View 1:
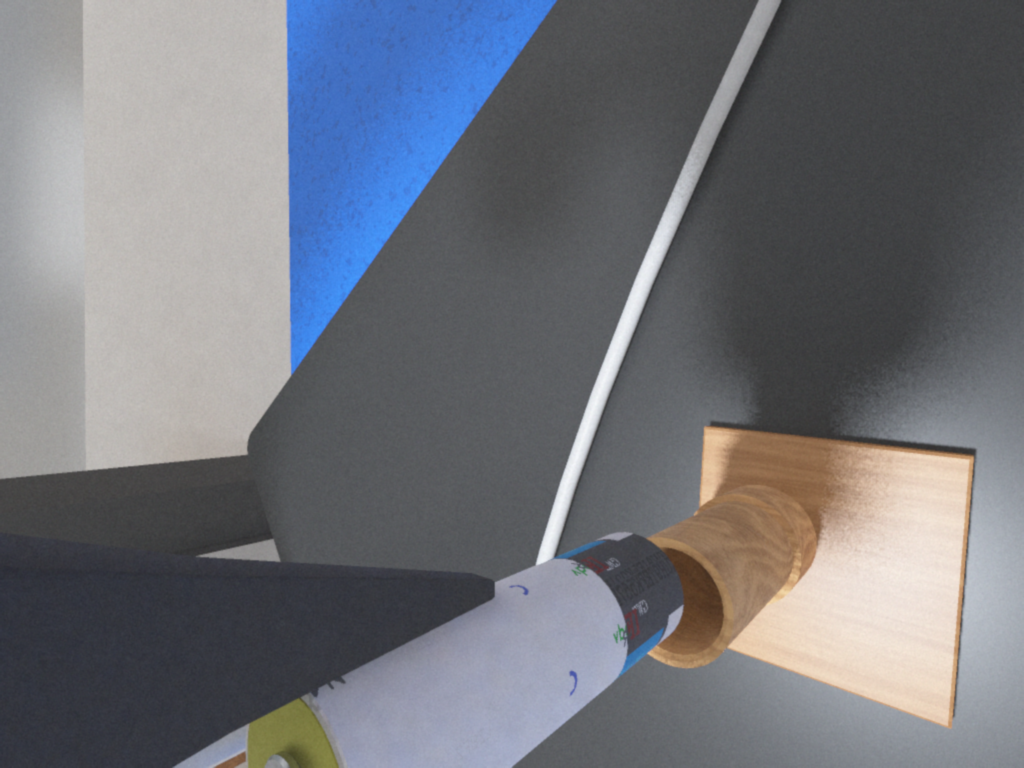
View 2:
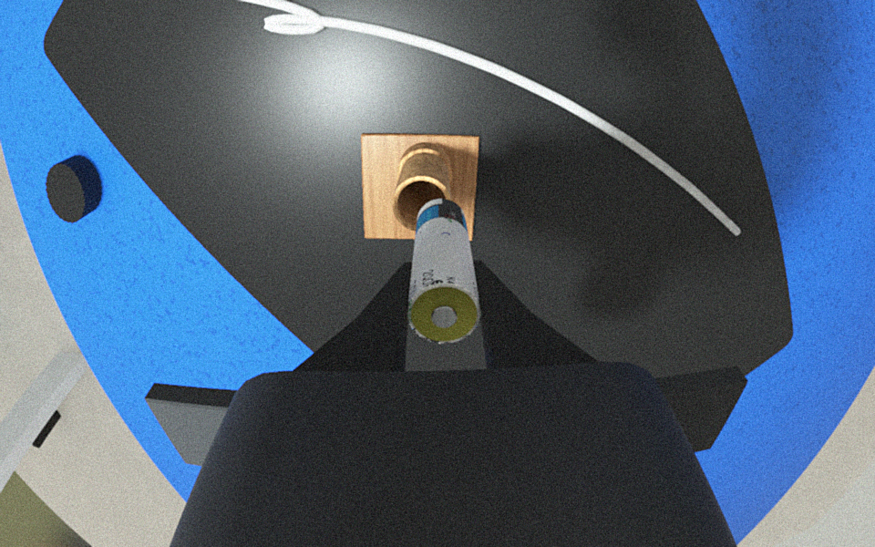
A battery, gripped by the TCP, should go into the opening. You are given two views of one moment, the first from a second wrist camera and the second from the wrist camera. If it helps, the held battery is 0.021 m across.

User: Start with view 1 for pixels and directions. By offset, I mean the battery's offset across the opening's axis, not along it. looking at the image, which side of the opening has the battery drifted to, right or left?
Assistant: right
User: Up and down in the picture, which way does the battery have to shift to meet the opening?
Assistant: Down
